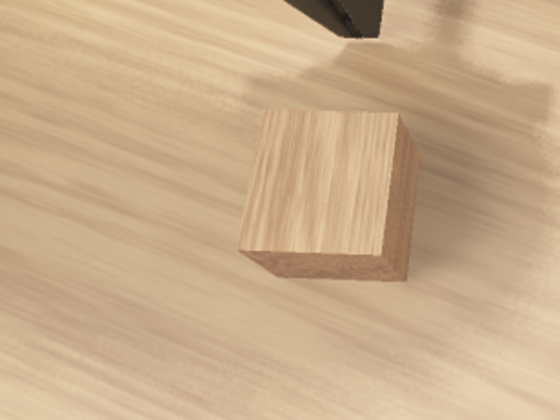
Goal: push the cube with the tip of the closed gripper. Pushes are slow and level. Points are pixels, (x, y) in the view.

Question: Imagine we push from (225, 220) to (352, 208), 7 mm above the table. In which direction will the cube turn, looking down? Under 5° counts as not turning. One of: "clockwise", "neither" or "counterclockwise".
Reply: neither
